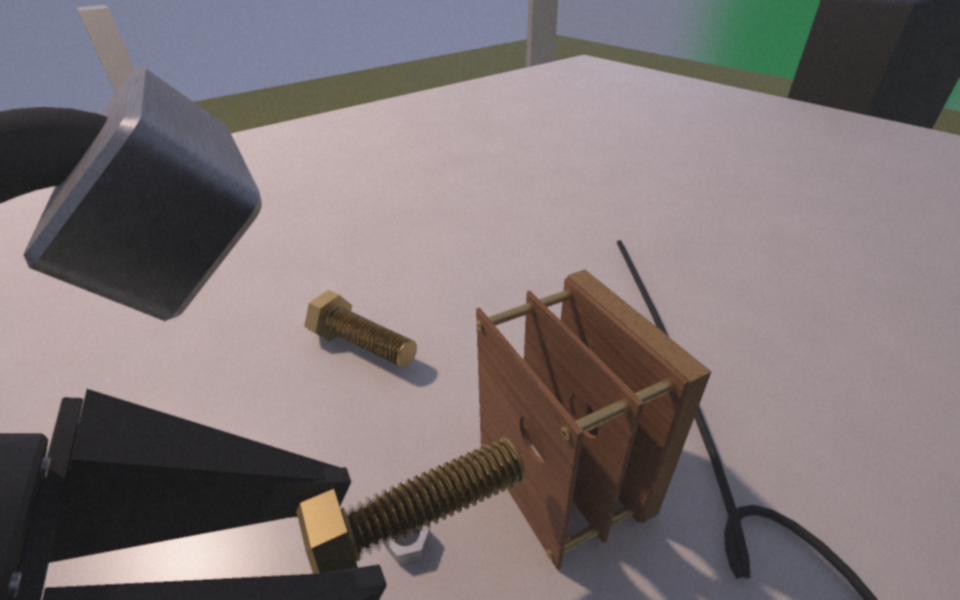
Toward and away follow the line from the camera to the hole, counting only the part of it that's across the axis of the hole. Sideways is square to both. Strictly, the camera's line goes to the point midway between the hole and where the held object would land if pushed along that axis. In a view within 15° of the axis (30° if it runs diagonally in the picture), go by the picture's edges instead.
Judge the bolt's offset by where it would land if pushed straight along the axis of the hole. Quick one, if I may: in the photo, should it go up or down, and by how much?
Up, 3.9 mm
